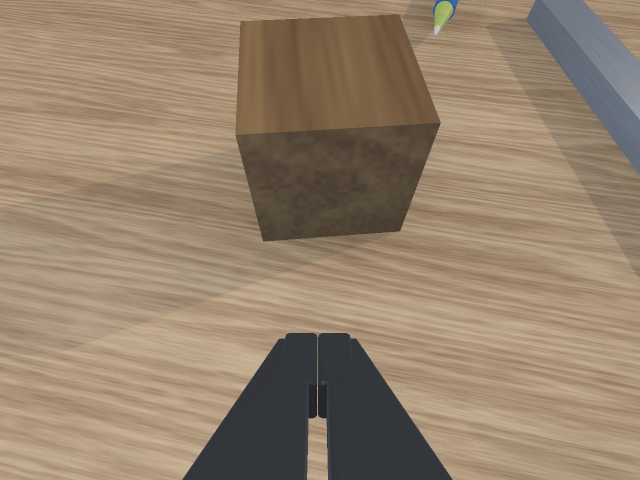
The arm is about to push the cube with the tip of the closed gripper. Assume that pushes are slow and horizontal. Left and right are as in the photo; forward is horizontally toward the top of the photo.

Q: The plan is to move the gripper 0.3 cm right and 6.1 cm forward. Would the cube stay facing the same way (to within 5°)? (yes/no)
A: yes

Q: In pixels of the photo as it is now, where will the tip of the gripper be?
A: (327, 163)

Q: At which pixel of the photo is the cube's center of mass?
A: (326, 135)

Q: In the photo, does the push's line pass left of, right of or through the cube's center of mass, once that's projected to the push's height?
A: Through it

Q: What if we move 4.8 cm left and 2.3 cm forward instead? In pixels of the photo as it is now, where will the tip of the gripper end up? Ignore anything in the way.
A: (144, 265)

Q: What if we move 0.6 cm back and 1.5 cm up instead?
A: (317, 359)

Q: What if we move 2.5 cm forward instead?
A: (318, 257)

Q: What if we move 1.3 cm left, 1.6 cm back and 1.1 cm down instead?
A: (263, 423)

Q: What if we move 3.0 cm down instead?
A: (317, 372)

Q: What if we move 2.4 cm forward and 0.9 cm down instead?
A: (318, 275)

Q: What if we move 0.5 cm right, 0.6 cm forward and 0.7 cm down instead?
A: (337, 334)
